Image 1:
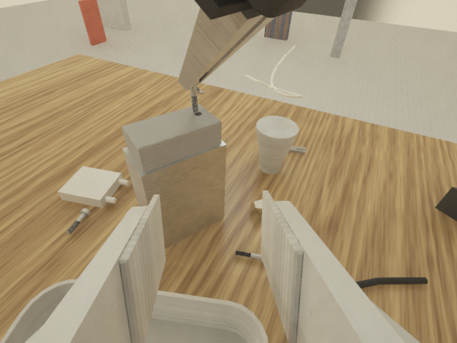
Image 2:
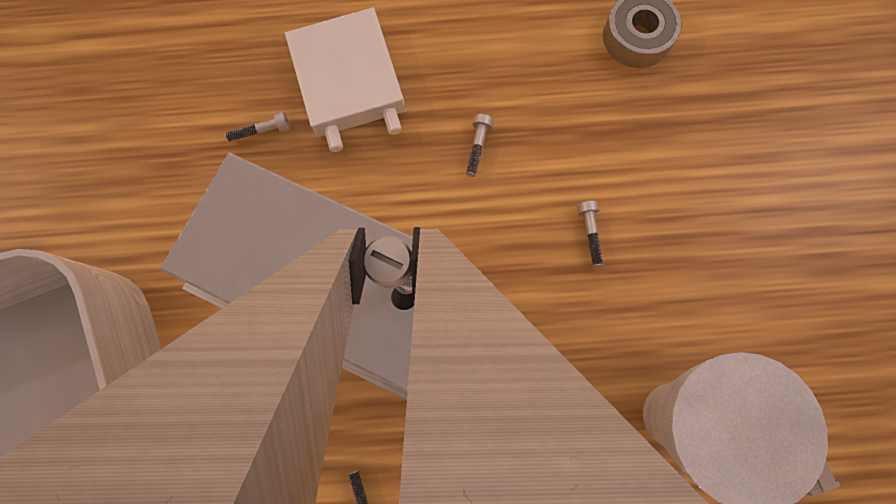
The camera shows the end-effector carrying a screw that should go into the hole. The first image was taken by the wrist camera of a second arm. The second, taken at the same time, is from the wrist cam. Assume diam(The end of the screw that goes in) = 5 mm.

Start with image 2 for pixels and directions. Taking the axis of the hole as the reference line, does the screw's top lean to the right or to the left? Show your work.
Tip at (406, 283)
20 mm back along its center line: (393, 268)
If it were straight, that would be at (397, 268)
The difference has a component of 3.7 px to the left
At about 4.93 px/mm, that's 3.7 / 4.93 = 0.8 mm
Its top leans asin(0.8 / 20) = 2° that way, so its tip points to the right
Answer: Left
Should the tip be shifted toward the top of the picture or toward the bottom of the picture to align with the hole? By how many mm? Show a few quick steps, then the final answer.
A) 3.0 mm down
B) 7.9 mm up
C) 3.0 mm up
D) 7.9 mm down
Tip at (406, 283), hole at (404, 297)
Gap along the axis ≈ 0.8 mm
Pushed straight in, it lands at (406, 284)
Its miss has a component of 12.5 px toward the top of the picture
Scale that way ≈ 4.16 px/mm
Offset = 12.5 / 4.16 = 3.0 mm
Answer: A
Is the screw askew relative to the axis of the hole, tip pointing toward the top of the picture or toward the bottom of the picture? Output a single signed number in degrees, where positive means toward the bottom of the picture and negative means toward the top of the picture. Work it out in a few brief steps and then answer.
Tip at (406, 283)
20 mm back along its center line: (393, 268)
If it were straight, that would be at (397, 268)
The difference has a component of 0.3 px toward the bottom of the picture
At about 4.86 px/mm, that's 0.3 / 4.86 = 0.1 mm
Its top leans asin(0.1 / 20) = 0° that way
Answer: 0
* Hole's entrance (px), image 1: (198, 113)
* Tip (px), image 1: (195, 111)
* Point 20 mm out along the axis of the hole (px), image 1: (196, 90)
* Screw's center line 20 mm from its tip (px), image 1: (193, 88)
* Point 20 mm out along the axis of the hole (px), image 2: (395, 283)
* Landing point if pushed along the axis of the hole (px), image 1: (195, 112)
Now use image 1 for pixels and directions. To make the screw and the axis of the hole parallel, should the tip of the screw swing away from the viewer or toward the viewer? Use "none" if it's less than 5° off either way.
none
